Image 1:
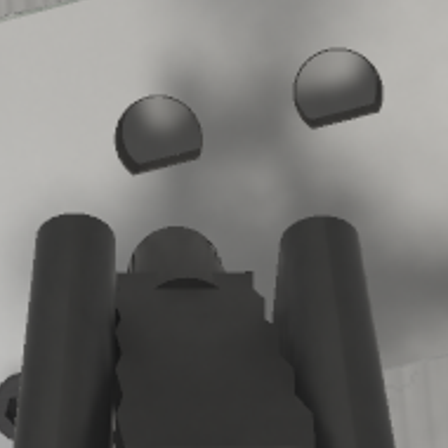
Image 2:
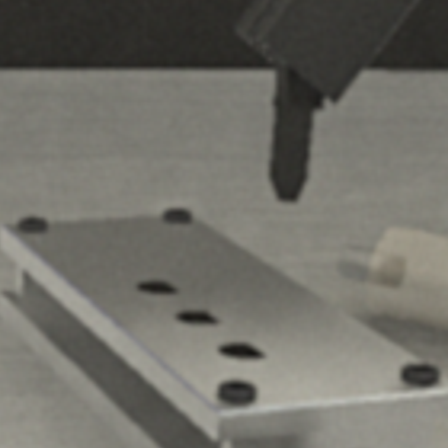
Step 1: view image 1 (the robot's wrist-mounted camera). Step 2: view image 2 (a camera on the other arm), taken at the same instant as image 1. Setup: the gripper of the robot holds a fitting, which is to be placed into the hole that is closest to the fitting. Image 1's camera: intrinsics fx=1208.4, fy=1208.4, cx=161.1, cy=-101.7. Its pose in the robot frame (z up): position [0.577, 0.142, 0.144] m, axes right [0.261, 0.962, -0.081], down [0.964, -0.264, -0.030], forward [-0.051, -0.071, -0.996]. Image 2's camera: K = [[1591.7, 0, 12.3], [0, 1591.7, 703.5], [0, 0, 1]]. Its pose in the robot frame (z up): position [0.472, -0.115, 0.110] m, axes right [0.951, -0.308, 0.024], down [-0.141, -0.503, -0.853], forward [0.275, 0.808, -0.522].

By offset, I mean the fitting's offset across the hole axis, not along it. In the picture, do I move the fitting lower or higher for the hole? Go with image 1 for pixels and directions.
Move it higher in the picture.
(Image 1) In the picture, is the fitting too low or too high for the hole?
It's too low in the picture.
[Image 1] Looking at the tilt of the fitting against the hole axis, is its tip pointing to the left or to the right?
Left
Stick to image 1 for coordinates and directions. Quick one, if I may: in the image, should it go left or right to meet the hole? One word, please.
left
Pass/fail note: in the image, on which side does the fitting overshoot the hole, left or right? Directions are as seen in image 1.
Right
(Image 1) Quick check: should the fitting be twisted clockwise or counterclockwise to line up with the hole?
counterclockwise
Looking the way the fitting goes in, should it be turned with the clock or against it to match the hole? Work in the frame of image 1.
Against it
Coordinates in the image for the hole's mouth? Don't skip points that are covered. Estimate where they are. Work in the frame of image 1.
[158, 139]
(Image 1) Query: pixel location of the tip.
[172, 260]
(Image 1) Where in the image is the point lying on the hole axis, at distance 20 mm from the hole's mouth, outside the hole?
[139, 178]
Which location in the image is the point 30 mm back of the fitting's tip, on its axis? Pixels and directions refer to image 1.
[199, 406]
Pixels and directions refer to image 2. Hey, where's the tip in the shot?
[288, 201]
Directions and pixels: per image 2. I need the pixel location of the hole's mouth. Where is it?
[243, 351]
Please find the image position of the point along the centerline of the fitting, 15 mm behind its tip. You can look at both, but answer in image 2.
[297, 105]
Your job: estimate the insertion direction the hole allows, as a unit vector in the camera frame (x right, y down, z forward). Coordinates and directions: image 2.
[-0.02, 0.85, 0.52]
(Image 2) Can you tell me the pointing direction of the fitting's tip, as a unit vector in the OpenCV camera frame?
[-0.03, 0.91, 0.41]
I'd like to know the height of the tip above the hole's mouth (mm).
25 mm
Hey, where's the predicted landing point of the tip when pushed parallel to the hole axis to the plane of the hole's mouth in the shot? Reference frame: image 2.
[272, 345]
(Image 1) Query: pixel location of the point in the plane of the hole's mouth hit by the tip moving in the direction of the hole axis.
[190, 196]
